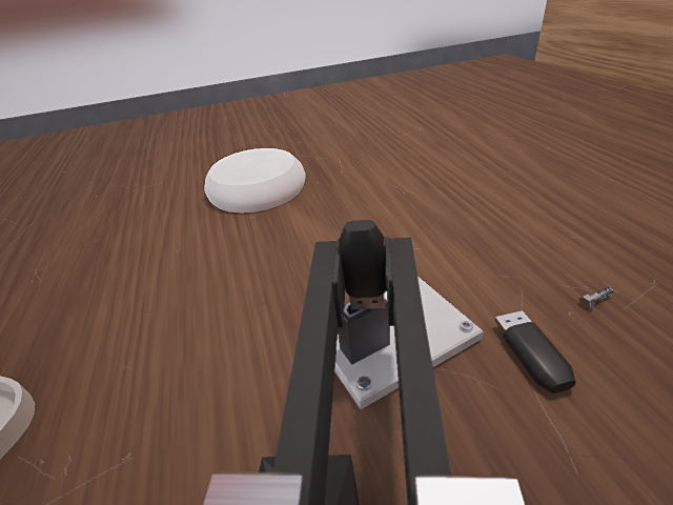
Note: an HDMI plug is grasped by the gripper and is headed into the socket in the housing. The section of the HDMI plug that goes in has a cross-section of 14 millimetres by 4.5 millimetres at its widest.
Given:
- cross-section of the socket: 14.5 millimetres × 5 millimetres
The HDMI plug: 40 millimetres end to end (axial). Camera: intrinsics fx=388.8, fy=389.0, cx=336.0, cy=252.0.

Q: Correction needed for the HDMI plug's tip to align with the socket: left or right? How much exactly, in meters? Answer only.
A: 0.002 m left

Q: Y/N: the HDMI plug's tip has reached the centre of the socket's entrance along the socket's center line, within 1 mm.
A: yes

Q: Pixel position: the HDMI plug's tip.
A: (368, 305)

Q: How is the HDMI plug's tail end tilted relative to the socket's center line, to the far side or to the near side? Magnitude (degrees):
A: 1 deg to the near side

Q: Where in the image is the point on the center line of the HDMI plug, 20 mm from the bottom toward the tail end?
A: (364, 268)

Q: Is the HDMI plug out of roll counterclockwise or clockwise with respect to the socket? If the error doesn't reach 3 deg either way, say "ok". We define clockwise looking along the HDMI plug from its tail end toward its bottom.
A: clockwise

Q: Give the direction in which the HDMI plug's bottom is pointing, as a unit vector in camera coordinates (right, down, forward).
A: [0.12, 0.78, 0.61]

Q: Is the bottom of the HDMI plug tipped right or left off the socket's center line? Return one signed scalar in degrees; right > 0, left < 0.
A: 2

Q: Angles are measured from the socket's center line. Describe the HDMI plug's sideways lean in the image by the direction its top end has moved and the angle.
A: Left, 2°

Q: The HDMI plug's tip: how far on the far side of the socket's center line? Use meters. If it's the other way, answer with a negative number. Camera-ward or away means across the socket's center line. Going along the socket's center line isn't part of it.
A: -0.001

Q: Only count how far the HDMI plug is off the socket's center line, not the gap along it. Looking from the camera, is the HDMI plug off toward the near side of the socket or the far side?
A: Near side

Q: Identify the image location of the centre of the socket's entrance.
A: (361, 304)

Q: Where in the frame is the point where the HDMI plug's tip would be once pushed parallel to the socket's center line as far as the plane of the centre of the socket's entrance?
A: (368, 306)

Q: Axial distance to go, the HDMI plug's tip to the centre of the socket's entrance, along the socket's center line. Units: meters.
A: 0.000 m

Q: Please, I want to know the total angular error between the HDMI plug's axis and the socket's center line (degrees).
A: 2
